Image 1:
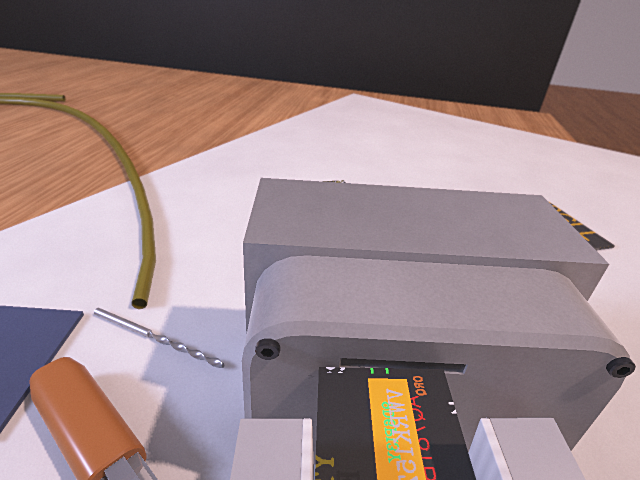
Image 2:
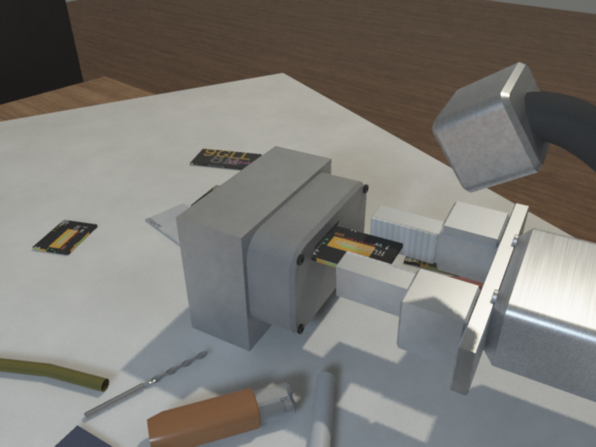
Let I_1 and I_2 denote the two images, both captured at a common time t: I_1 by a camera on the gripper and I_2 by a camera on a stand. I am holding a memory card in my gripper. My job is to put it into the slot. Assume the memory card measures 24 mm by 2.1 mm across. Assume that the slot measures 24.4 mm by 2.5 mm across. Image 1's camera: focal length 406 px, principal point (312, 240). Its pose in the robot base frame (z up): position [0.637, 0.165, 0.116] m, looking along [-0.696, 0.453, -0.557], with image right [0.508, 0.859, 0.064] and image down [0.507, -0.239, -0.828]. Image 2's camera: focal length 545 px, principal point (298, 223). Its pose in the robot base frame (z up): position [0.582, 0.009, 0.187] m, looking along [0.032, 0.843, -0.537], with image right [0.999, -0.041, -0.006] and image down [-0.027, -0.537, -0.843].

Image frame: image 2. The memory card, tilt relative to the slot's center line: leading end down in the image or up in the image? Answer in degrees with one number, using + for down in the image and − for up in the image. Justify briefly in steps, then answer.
Leading end at (324, 242)
30 mm back along its center line: (387, 260)
If it were straight, that would be at (388, 261)
The difference has a component of 1.0 px up in the image
At about 2.4 px/mm, that's 1.0 / 2.4 = 0.4 mm
Its rear end leans asin(0.4 / 30) = 1° that way, so its leading end points down in the image
So: 1
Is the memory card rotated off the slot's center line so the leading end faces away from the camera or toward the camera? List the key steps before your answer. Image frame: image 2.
Leading end at (324, 242)
30 mm back along its center line: (387, 260)
If it were straight, that would be at (388, 261)
The difference has a component of 0.9 px toward the camera
At about 0.59 px/mm, that's 0.9 / 0.59 = 1.5 mm
Its rear end leans asin(1.5 / 30) = 3° that way, so its leading end points away from the camera
So: away
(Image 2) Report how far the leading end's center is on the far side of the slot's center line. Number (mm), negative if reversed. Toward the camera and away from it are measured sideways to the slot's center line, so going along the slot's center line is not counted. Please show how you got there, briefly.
Image 2: leading end at (324, 242), slot at (327, 235)
Image 1: leading end at (380, 371), slot at (403, 366)
Let g be the gap along the axis, d the offset away from image 2's camera, and s the offset downward in image 2
s ≈ 3.5 mm
In image 2 it looks -0.5 mm out along the axis: 0.93 g + 0.36 d = -0.5
In image 1 it looks -4.5 mm across the axis (right is positive): 0.57 d - 0.82 s = -4.5
Solving: g = 0.6 mm, d = -2.9 mm
So: -2.9
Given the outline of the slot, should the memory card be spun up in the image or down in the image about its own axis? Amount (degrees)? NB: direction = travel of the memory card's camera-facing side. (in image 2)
up, 5°
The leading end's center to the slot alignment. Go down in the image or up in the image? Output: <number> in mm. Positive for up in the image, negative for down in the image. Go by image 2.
3.5
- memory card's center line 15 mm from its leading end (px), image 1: (389, 443)
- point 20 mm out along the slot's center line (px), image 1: (425, 471)
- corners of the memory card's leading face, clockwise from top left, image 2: (336, 225), (336, 229), (311, 260), (310, 256)
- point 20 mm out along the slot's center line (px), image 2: (369, 247)
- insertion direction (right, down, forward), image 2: [-0.88, -0.26, 0.41]
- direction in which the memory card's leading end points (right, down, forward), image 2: [-0.86, -0.23, 0.46]
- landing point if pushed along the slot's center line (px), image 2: (323, 242)
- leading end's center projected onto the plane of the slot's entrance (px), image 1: (380, 368)
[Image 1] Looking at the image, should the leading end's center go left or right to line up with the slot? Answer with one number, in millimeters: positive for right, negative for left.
4.5
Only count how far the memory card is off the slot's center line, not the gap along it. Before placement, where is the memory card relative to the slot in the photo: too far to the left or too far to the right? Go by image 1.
It's too far to the left.
